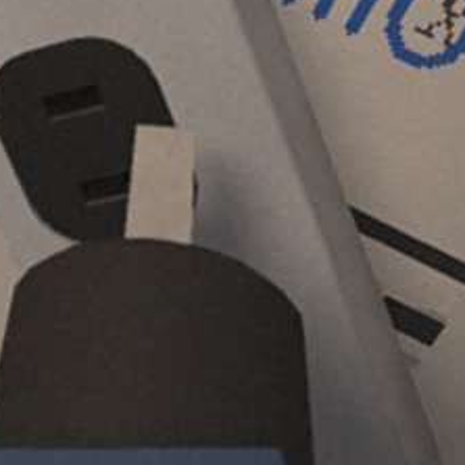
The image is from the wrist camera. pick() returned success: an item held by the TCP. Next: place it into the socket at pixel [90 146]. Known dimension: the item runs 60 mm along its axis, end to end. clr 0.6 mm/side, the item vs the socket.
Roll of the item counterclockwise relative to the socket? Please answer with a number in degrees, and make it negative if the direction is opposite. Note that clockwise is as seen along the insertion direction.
-23
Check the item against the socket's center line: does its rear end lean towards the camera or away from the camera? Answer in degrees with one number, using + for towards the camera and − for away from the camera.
-19
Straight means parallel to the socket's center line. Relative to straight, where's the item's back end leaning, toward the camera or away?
It's leaning away from the camera.
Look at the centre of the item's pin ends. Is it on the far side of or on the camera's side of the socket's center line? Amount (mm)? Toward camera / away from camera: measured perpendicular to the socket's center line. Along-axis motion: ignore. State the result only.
Camera's side, 7.2 mm
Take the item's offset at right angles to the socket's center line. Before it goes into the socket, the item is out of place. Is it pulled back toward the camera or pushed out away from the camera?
Pulled back
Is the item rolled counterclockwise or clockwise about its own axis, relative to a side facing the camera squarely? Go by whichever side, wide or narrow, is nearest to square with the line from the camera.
Counterclockwise
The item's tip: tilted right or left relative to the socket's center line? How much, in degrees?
Left, 10 deg
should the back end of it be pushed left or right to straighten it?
left
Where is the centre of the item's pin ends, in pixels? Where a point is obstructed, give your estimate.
(166, 163)
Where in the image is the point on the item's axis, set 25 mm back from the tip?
(149, 408)
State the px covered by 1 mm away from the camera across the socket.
6.6
